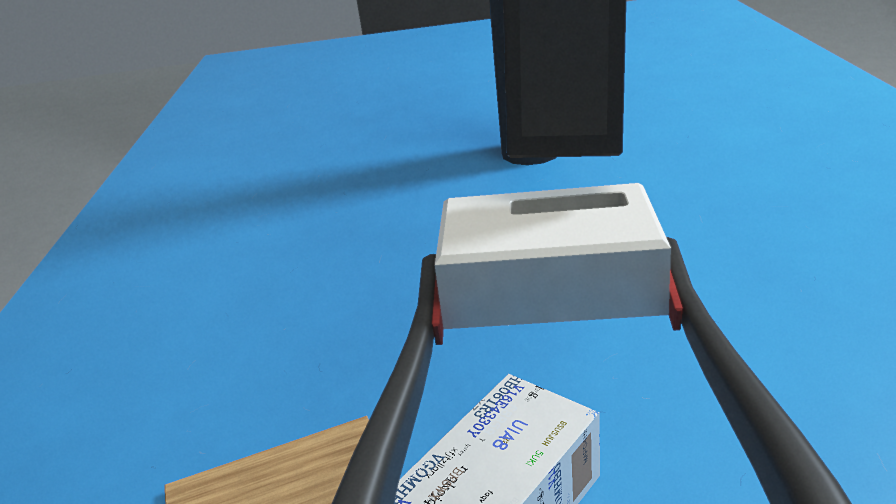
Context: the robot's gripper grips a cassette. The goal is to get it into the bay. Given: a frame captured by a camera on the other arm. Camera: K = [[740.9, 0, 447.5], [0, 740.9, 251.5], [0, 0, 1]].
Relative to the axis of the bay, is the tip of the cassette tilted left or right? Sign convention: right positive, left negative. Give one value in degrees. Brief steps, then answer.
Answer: Tip at (564, 154)
30 mm back along its center line: (564, 17)
If it were straight, that would be at (558, 21)
The difference has a component of 5.5 px right
At about 4.75 px/mm, that's 5.5 / 4.75 = 1.2 mm
Its rear end leans asin(1.2 / 30) = 2° that way, so its tip points left
Final answer: -2
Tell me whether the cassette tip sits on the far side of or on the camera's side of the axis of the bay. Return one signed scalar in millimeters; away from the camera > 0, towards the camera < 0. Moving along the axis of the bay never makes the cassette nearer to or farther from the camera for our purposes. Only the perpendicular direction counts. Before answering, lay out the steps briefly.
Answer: Tip at (564, 154), bay at (567, 202)
Gap along the axis ≈ 10.4 mm
Pushed straight in, it lands at (565, 195)
Its miss has a component of 7.2 px away from the camera
Scale that way ≈ 1.79 px/mm
Offset = 7.2 / 1.79 = 4.0 mm
Final answer: 4.0
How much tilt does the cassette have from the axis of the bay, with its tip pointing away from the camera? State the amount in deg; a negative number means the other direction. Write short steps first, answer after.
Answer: If it were straight, the cassette would be seen about 69° from end-on
It's seen about 79° from end-on
Its rear end leans 79 - 69 = 10° away from the camera, so its tip points towards the camera
Final answer: -10
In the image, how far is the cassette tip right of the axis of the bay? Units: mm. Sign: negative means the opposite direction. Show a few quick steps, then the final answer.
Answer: Tip at (564, 154), bay at (567, 202)
Gap along the axis ≈ 10.4 mm
Pushed straight in, it lands at (565, 195)
Its miss has a component of 1.7 px left
Scale that way ≈ 4.33 px/mm
Offset = 1.7 / 4.33 = 0.4 mm
Final answer: -0.4
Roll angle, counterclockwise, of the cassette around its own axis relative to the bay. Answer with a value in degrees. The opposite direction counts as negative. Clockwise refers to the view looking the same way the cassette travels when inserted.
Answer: -5
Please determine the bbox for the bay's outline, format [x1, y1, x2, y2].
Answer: [510, 191, 628, 214]
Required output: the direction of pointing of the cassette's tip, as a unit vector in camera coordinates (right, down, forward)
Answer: [0.05, 0.95, 0.31]
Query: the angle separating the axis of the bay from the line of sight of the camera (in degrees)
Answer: 65°
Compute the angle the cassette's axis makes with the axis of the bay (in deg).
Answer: 10°
